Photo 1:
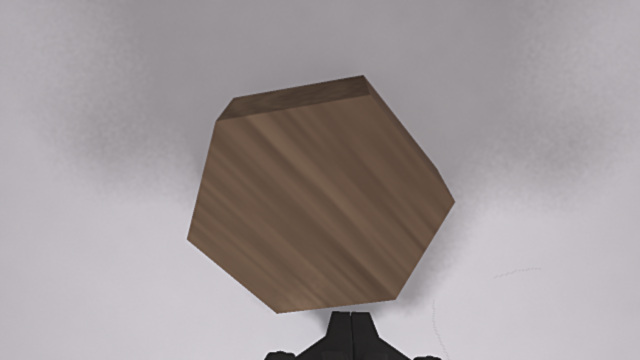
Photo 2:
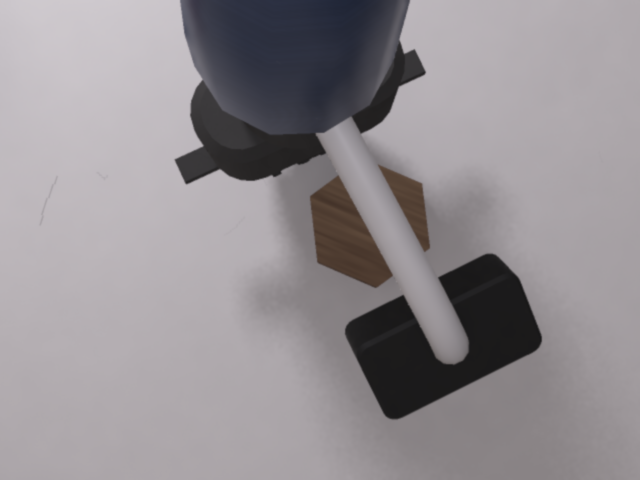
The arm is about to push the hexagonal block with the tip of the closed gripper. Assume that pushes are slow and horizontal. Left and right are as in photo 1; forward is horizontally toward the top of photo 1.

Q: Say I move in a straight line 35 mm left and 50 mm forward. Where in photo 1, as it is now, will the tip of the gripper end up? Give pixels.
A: (224, 208)

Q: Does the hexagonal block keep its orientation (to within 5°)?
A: No.

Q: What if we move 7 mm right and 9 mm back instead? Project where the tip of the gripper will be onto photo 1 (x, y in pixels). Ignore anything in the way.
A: (367, 355)

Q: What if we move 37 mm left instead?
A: (236, 335)
